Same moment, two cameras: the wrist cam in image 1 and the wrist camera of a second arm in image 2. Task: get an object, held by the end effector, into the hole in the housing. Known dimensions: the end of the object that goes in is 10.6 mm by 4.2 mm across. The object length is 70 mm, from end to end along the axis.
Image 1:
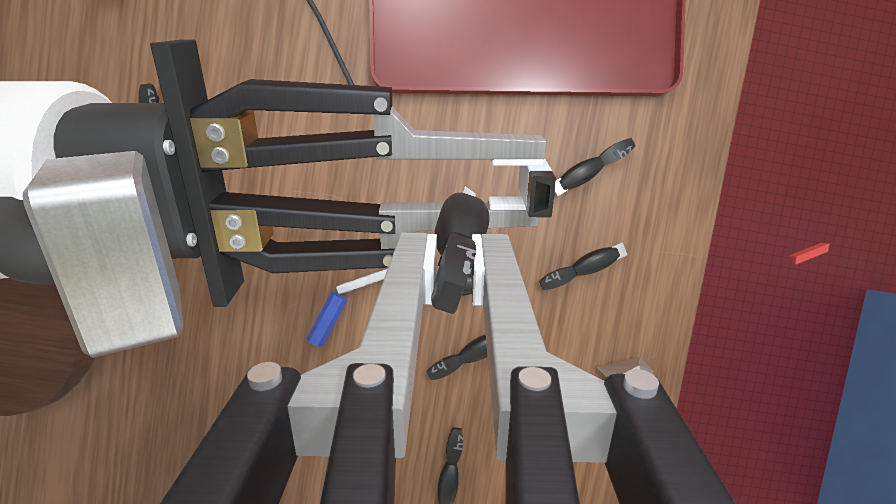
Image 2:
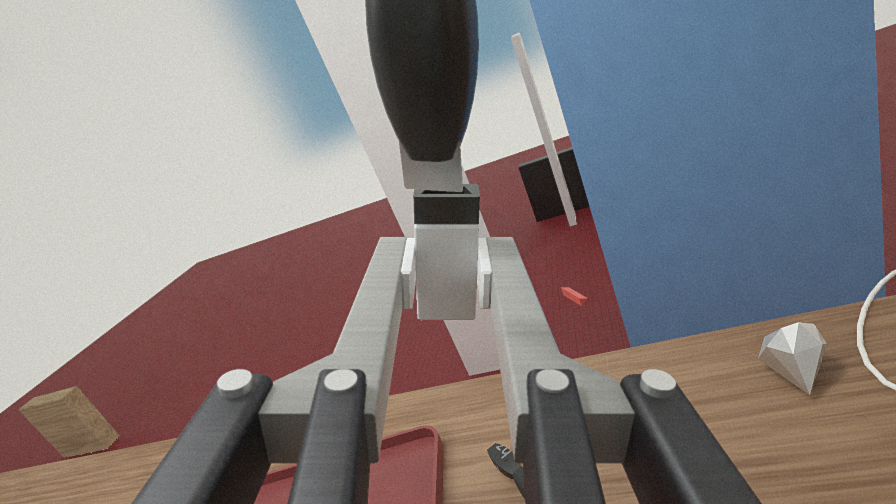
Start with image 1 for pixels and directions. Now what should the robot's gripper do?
Tilt the object's tail end 3 deg right and 5 deg to the far side, pivoting on its tip. Turn it 16 deg counterclockwise, as seen from its tail end. Shift the object 25.5 mm right and 9.5 mm to the far side. Then slide it straight in.
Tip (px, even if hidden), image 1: (466, 202)
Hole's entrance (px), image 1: (542, 197)
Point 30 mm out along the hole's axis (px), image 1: (557, 230)
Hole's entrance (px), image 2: (446, 190)
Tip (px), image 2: (436, 185)
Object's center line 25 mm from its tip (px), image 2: (423, 30)
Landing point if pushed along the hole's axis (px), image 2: (437, 242)
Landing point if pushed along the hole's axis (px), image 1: (465, 191)

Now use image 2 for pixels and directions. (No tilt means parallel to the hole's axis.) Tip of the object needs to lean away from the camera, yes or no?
No

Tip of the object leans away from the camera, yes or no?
Yes
